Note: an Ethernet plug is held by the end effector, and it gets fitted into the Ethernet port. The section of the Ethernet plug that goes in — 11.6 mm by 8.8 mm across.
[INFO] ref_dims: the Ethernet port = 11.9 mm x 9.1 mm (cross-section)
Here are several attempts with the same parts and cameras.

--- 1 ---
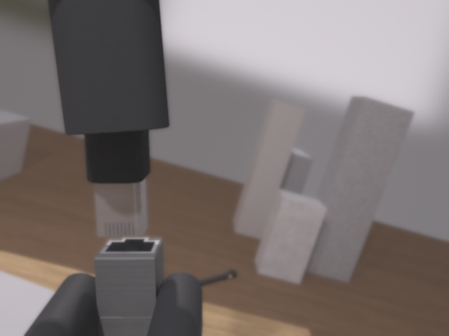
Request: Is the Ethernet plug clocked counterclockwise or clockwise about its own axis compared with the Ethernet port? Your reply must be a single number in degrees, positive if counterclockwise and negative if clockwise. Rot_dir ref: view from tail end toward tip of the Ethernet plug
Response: 0

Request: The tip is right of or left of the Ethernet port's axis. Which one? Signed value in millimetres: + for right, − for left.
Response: -1.8

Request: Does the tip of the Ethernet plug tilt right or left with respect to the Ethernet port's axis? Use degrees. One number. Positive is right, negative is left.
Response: 0

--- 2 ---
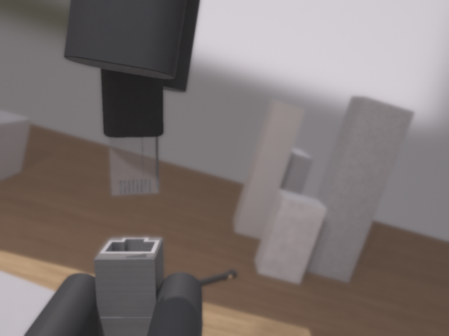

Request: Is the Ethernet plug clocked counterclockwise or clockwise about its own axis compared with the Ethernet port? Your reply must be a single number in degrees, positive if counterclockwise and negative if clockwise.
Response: +16

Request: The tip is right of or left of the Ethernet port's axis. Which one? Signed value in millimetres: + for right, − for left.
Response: +1.6

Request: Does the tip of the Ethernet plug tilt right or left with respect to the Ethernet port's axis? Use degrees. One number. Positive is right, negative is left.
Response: -1

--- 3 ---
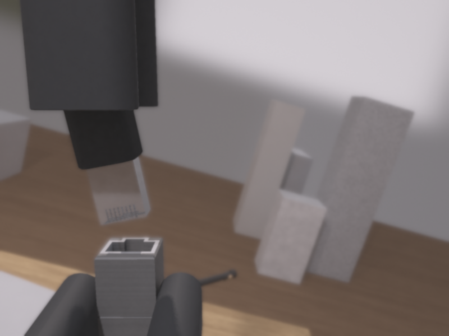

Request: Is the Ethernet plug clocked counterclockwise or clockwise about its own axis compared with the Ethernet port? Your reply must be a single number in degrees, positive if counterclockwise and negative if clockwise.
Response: 0

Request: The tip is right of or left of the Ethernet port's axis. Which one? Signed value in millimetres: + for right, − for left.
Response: -0.7

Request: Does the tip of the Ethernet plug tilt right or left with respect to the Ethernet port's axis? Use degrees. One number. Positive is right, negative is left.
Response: +10

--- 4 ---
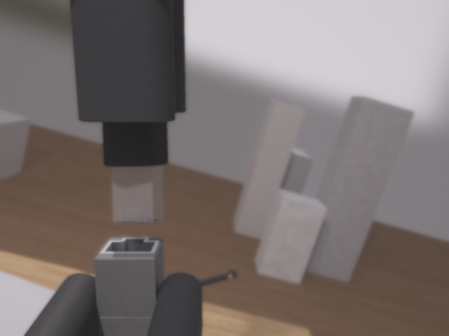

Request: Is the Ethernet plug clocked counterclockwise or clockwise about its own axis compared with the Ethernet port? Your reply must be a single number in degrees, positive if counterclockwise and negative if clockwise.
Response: -15

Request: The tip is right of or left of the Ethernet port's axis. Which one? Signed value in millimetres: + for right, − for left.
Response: +2.4

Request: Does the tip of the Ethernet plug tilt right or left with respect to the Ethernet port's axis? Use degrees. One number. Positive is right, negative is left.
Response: -1

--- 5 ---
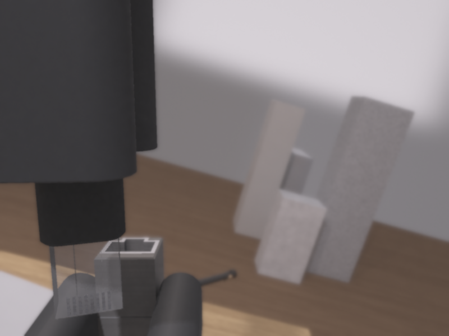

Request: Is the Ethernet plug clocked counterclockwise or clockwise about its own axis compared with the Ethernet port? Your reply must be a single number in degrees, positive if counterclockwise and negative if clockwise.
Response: +18

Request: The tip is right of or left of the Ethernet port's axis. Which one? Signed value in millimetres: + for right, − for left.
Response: -9.3

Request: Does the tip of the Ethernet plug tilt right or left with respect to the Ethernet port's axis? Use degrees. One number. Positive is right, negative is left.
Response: 0

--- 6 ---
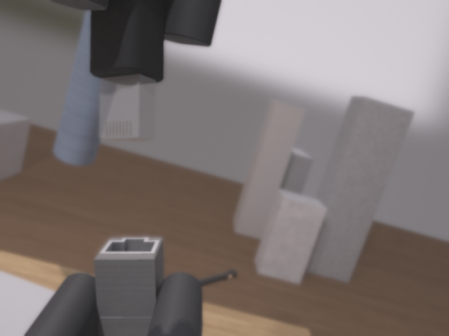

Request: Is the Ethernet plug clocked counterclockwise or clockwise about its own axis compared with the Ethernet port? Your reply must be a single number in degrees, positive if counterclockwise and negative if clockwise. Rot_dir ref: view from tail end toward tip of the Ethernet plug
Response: -24

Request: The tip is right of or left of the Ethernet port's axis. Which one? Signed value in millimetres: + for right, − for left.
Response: +0.3

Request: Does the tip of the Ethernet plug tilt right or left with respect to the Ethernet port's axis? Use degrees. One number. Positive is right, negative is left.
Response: -3
